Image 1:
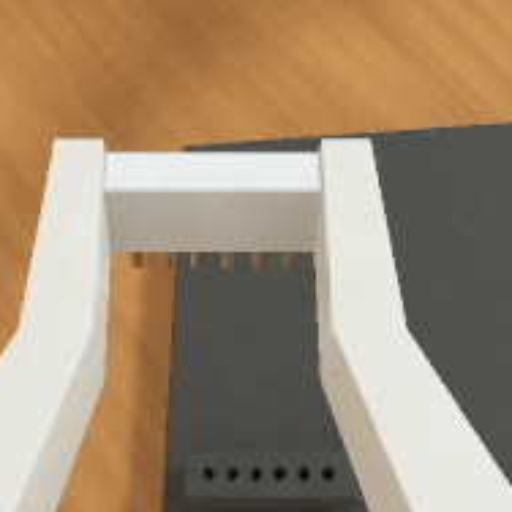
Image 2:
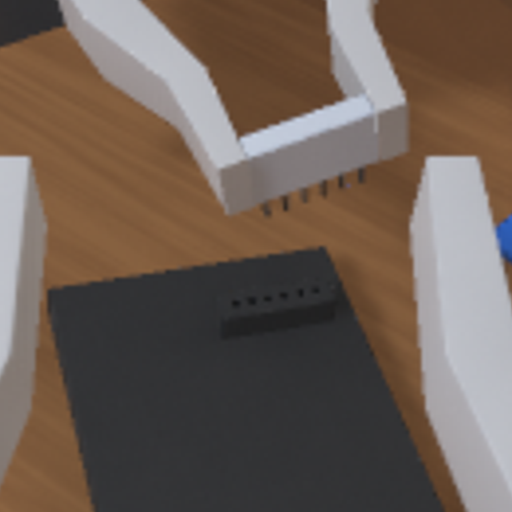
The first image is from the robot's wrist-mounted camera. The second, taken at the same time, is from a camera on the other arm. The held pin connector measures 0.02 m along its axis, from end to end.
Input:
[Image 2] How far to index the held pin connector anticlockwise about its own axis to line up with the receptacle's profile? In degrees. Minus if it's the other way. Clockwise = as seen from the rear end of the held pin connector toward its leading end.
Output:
-3
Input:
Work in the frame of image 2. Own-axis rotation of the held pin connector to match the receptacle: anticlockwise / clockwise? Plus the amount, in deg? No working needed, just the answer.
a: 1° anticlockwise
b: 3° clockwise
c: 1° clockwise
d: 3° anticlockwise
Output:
b
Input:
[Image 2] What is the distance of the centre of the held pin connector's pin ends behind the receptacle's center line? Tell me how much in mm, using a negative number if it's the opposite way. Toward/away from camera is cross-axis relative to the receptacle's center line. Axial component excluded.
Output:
-15.7
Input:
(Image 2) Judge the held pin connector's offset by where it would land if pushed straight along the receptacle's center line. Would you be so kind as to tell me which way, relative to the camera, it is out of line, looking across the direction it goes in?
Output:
Toward the camera
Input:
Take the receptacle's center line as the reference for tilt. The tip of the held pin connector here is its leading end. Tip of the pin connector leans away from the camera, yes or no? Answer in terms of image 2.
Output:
Yes
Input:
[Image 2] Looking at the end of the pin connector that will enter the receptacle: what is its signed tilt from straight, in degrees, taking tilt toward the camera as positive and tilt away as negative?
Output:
-13°
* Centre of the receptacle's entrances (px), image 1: [267, 473]
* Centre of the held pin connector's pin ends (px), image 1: [212, 263]
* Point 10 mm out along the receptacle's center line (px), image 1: [252, 460]
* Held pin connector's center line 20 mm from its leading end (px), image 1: [212, 171]
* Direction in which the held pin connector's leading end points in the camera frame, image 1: [0.00, 0.50, 0.87]
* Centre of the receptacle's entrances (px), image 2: [276, 296]
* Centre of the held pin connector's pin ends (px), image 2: [315, 197]
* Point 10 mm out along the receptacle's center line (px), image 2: [281, 263]
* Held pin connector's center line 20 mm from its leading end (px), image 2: [306, 126]
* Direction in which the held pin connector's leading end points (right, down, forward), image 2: [0.13, 0.54, 0.83]
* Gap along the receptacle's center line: 44.4 mm
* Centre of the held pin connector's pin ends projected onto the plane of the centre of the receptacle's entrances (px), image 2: [288, 357]
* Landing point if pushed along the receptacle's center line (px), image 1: [286, 364]
